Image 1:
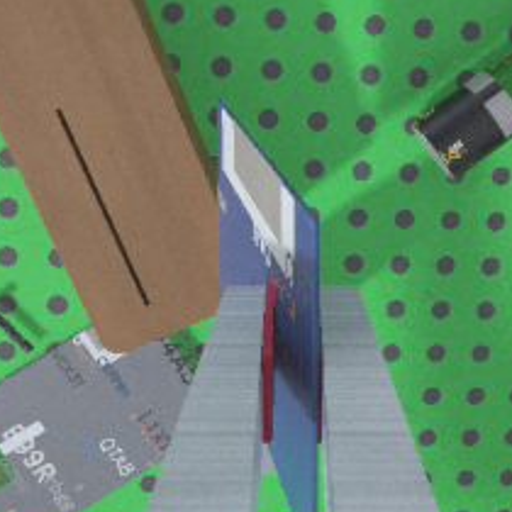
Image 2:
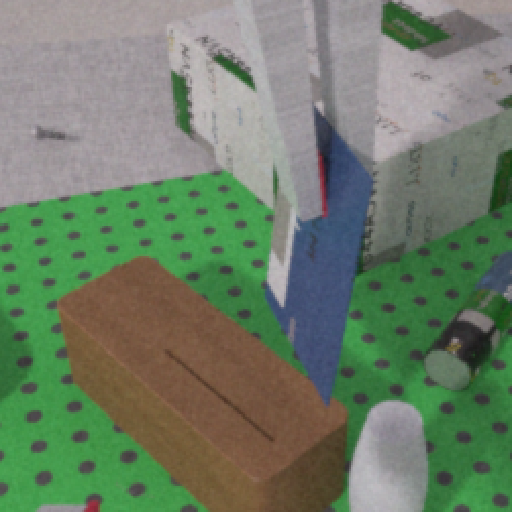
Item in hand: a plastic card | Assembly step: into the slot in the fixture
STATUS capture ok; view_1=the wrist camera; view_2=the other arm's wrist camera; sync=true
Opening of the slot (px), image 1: (104, 210)
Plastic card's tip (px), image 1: (220, 209)
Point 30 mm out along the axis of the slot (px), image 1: (91, 254)
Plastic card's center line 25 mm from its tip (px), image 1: (239, 246)
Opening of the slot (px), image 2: (217, 393)
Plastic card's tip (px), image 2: (295, 349)
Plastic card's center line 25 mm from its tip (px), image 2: (304, 292)
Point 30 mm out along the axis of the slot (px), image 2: (212, 327)
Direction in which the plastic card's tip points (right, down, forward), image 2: [-0.14, 0.76, 0.64]
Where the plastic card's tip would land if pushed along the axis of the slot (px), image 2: (295, 366)
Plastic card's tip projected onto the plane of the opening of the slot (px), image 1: (218, 199)

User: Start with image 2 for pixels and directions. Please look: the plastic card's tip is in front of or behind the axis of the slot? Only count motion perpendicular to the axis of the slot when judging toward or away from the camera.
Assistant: Behind

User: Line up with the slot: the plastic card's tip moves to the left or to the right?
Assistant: Left

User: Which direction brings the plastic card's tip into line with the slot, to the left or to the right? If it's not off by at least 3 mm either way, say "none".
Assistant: Left

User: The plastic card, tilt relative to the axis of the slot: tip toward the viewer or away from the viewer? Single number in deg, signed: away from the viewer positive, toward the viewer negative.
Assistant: -1.1

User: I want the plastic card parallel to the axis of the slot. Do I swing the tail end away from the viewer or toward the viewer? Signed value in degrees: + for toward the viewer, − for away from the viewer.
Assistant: 1.1

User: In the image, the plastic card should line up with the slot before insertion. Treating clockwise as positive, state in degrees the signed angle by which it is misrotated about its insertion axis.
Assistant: +20.9°

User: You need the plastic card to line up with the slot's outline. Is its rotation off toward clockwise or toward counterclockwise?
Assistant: It's off toward clockwise.

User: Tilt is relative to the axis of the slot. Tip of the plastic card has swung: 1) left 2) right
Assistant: 1
